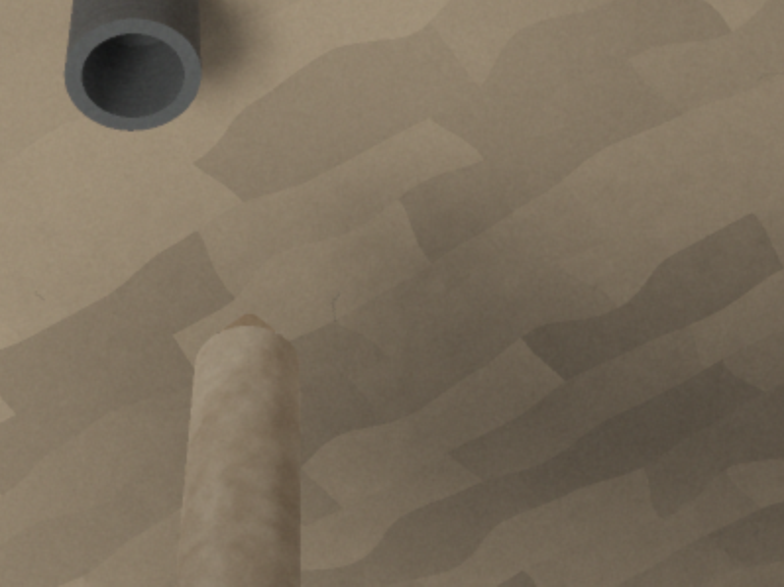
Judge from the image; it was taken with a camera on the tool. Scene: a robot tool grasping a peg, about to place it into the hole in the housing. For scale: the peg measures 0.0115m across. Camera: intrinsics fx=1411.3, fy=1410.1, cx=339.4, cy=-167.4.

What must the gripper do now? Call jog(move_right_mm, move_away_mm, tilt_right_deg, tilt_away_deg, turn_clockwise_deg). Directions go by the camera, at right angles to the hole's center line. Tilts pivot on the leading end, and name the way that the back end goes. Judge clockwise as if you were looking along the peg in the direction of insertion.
jog(-13.5, -13.8, 4, 3, 0)
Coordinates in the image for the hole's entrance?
(133, 76)
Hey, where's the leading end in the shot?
(249, 322)
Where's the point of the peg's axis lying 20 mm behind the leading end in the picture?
(243, 462)
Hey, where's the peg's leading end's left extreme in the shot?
(237, 322)
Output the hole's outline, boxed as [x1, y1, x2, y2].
[81, 33, 184, 117]
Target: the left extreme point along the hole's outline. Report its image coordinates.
(81, 77)
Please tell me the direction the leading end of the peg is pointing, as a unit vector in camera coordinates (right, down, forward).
[-0.03, -0.39, 0.92]
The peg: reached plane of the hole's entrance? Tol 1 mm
No
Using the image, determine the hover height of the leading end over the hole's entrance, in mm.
29 mm
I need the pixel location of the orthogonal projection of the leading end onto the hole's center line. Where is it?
(126, 234)
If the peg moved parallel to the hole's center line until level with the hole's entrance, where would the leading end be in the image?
(239, 158)
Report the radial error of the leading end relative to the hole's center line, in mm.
19 mm
